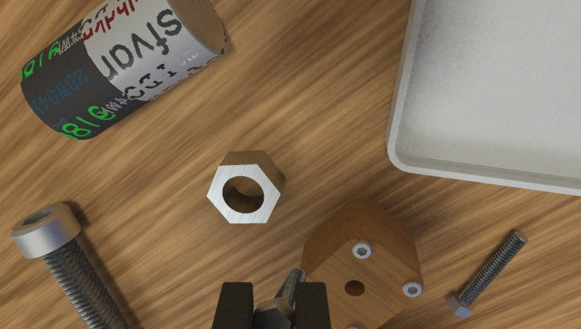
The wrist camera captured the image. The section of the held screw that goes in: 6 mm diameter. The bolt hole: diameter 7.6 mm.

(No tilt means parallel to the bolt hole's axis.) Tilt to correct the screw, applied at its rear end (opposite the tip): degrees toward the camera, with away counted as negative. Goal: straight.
-25°

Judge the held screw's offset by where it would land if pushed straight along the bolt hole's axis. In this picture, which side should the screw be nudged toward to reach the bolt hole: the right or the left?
It should be nudged toward the right.

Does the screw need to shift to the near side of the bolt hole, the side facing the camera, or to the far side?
far
